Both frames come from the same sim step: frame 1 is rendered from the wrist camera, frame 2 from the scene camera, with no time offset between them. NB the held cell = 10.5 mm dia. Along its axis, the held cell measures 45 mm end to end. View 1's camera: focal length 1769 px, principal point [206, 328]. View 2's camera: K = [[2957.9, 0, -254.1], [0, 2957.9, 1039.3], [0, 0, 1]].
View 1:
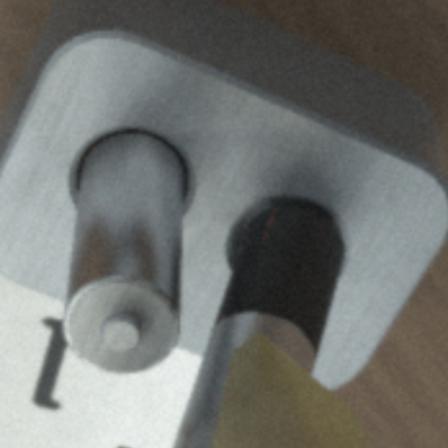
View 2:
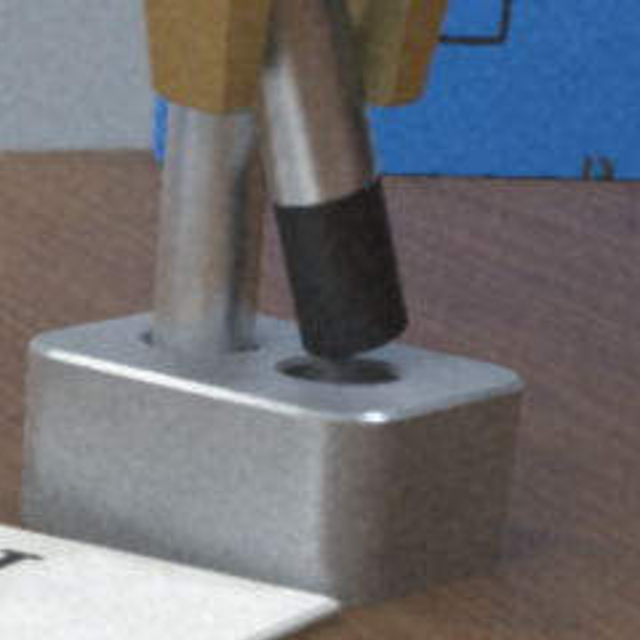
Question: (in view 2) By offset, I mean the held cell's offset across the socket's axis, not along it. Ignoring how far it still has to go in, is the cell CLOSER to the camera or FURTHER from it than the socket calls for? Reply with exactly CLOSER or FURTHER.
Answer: FURTHER
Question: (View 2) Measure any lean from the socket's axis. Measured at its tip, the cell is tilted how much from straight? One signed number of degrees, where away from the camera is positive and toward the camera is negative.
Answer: +10.2°
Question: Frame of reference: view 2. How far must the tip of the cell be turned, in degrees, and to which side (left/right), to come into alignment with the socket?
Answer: 16.0 degrees, left
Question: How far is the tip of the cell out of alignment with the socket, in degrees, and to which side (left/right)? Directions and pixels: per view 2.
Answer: 16.0 degrees, right
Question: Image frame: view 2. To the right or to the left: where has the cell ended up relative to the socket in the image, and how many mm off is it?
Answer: To the right, 1.1 mm
